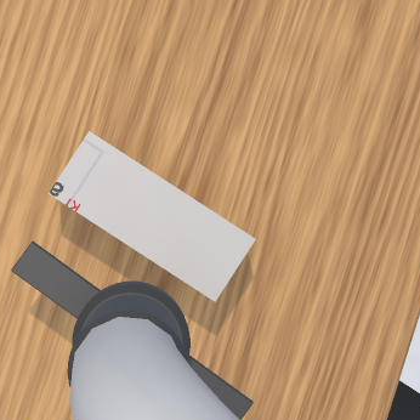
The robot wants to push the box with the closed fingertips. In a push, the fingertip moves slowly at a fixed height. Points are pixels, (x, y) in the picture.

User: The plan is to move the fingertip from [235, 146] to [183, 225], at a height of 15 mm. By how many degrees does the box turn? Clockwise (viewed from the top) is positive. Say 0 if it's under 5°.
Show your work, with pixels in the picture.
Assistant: In the picture, it goes mostly down.
The center of mass is at [151, 216].
The push's line passes right of the center of mass.
Pushing down, right of the center of mass, turns it clockwise.
Answer: 17
